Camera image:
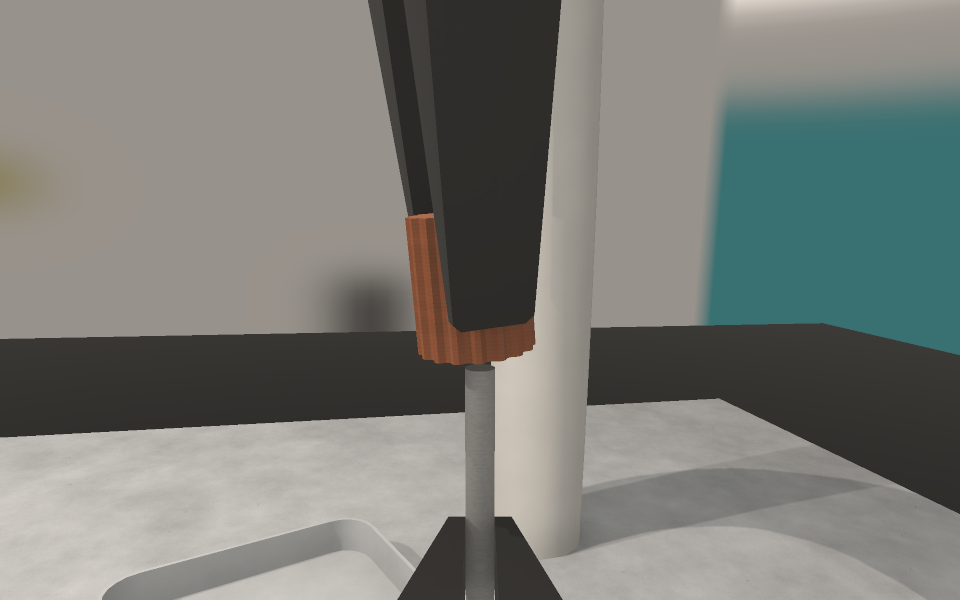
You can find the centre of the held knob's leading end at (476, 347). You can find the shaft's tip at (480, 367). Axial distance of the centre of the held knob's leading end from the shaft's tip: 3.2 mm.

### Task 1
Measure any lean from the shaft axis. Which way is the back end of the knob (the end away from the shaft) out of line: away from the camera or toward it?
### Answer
Toward it
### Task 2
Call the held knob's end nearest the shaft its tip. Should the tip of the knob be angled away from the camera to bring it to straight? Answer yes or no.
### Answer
no
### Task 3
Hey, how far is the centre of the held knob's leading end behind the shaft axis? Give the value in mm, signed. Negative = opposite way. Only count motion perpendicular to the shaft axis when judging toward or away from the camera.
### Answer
2
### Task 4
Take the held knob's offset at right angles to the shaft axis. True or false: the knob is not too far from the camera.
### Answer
False
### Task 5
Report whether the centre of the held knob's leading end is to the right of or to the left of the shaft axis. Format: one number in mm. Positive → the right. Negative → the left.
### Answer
-1
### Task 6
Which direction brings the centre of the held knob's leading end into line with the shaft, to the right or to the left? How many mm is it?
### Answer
1 mm right
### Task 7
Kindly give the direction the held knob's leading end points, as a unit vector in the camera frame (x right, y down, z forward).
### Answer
[0.08, 0.98, 0.19]
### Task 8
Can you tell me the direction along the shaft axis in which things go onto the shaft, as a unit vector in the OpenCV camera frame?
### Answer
[0.00, 0.99, 0.14]
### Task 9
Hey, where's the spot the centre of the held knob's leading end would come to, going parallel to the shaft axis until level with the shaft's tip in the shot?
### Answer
(476, 365)
